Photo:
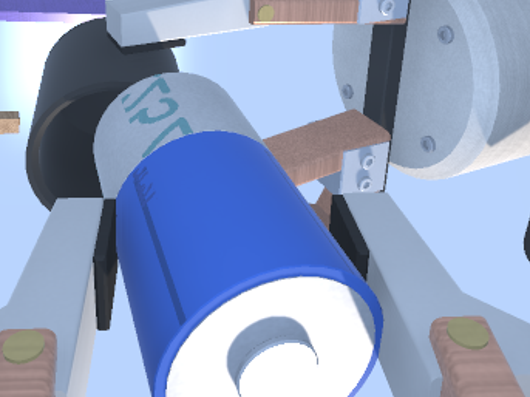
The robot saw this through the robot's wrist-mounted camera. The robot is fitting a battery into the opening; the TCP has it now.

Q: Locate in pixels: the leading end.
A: [169, 140]

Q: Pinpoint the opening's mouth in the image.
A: [114, 160]

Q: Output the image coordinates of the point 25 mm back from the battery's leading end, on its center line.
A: [200, 207]

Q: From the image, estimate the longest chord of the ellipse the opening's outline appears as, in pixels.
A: 151

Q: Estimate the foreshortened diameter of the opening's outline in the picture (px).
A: 129

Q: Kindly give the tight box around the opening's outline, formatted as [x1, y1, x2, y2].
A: [38, 93, 188, 222]

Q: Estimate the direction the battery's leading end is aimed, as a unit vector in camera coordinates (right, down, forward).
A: [-0.28, -0.37, 0.89]

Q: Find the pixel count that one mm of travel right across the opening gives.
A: 4.5

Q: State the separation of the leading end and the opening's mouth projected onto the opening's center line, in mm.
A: 3.2

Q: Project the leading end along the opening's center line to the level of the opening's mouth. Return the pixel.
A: [167, 133]

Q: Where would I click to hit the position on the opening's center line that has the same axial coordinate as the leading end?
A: [115, 168]

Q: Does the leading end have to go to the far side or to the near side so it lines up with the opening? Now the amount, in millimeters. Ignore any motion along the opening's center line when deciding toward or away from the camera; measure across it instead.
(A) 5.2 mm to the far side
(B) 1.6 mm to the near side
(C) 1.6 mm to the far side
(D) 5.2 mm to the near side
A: A

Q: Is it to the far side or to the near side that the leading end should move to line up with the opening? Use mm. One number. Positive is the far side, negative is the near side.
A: 5.2

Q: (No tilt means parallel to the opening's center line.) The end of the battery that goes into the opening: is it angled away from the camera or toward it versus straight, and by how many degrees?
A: Toward the camera, 2°

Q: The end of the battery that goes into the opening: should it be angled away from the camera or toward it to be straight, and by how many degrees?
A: Away from the camera, 2°
